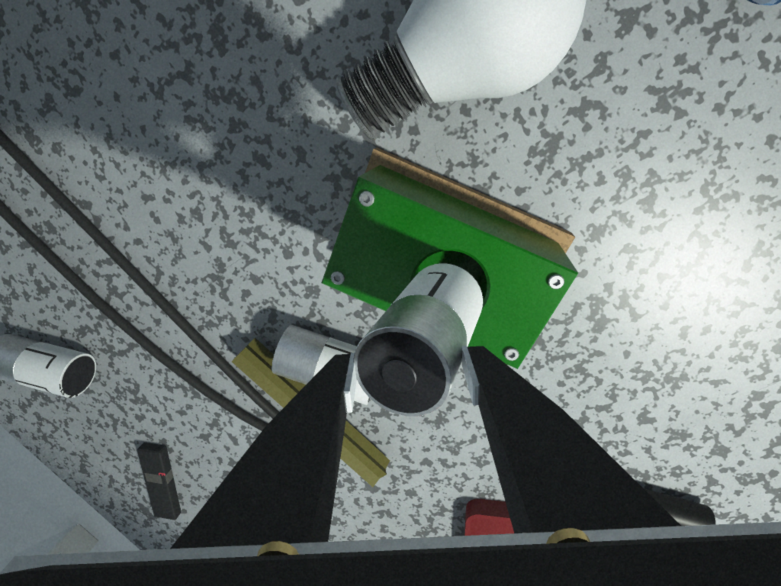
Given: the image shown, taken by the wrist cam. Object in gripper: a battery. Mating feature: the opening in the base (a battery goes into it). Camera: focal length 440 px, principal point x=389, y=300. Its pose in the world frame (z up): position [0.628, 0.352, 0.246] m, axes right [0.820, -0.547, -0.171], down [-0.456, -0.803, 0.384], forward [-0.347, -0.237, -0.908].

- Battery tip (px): x=445, y=298
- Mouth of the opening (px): x=449, y=287
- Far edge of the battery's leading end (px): x=440, y=331
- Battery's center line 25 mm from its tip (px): x=426, y=330
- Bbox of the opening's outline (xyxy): [412, 251, 487, 320]
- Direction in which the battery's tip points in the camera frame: [0.33, -0.38, 0.86]
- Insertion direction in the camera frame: [0.17, -0.38, 0.91]
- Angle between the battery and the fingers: 19 degrees
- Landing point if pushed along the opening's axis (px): x=446, y=291

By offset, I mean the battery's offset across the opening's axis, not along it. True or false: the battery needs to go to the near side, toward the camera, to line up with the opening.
True

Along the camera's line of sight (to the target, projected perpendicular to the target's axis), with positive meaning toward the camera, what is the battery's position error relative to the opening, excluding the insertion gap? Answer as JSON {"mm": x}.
{"mm": -1.7}

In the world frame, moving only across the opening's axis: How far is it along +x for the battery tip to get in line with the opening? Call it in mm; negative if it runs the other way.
1.7

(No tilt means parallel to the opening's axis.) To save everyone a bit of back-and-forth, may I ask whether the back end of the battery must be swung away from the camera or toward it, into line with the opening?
Toward

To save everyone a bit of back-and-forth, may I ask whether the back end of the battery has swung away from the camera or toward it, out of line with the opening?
Away

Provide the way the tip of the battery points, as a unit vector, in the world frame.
[0.15, -0.08, -0.99]

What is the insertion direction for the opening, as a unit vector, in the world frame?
[0.00, 0.00, -1.00]

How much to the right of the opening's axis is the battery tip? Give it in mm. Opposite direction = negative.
-0.9

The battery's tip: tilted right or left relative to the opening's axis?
Right

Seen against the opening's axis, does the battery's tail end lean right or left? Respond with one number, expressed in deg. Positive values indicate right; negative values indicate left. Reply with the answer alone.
-10
